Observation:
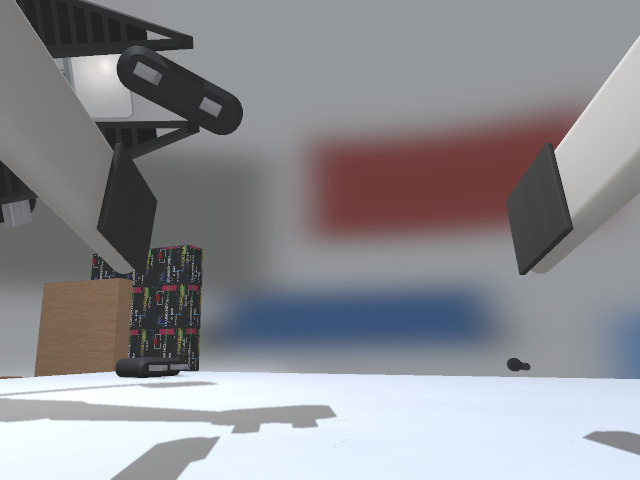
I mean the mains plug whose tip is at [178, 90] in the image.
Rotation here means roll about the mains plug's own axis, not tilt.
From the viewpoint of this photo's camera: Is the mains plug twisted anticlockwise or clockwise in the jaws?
clockwise
